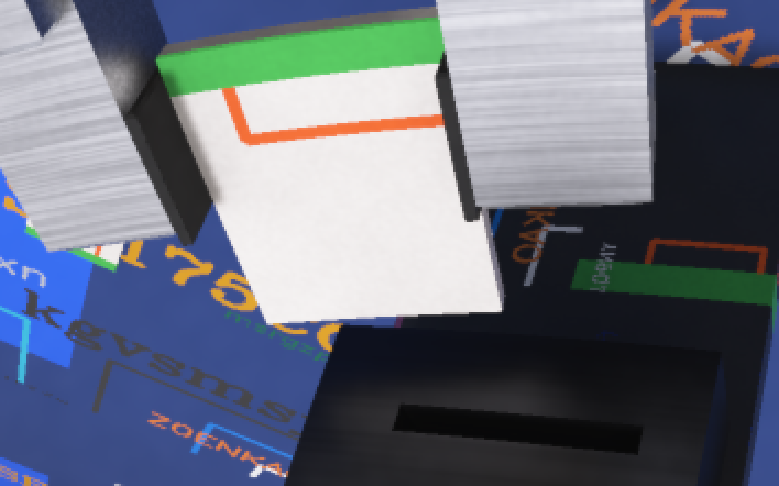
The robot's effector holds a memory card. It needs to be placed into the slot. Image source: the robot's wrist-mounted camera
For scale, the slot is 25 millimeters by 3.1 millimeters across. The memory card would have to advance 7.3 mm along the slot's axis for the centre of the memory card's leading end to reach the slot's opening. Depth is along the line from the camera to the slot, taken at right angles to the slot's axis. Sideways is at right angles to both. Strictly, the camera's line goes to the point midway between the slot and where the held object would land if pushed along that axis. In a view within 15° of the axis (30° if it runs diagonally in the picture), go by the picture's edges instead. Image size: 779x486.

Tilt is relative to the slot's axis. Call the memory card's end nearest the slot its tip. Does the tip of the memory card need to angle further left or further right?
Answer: Further right
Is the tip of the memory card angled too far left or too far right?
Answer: Too far left
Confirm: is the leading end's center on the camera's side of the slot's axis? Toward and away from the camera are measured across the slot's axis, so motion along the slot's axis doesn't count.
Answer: no
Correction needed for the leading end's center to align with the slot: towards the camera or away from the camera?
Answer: towards
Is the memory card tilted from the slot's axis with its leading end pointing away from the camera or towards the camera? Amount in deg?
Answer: 5° towards
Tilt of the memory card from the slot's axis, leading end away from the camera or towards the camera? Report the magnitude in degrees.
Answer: 5° towards
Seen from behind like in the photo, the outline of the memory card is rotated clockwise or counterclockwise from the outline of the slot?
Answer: counterclockwise
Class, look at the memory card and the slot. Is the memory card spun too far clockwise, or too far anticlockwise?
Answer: anticlockwise
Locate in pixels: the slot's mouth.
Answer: [513, 427]
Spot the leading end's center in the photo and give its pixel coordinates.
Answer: [383, 310]
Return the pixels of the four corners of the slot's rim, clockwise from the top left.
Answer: [400, 403], [644, 426], [637, 454], [391, 430]
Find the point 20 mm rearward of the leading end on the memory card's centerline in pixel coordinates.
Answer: [330, 147]
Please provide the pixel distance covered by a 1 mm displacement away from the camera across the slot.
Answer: 8.8
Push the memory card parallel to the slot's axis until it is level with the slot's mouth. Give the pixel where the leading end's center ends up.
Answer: [406, 350]
